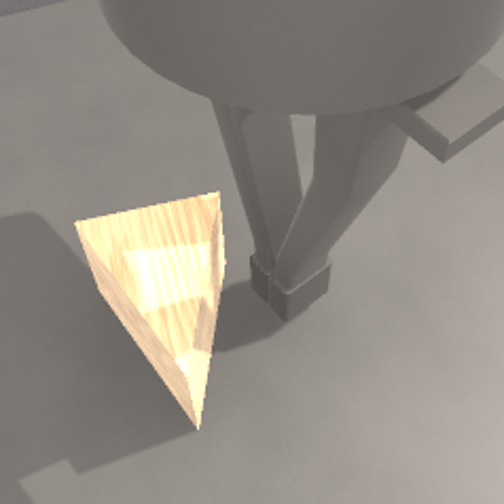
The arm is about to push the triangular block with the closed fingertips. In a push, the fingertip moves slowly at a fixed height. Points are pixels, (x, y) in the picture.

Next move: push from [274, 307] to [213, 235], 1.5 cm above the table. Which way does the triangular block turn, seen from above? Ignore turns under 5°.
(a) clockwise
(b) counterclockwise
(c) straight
b
